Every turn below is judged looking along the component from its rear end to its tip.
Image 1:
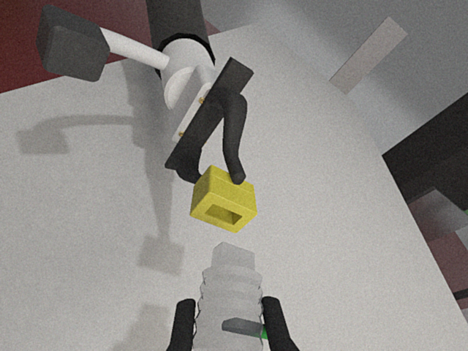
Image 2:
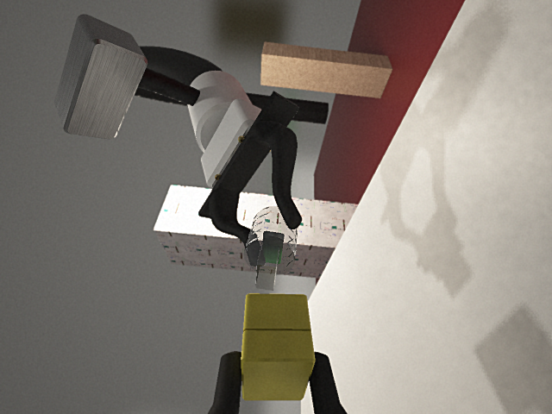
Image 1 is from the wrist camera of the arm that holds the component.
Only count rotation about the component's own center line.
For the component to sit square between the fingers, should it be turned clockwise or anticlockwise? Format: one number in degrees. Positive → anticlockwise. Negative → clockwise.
28.6
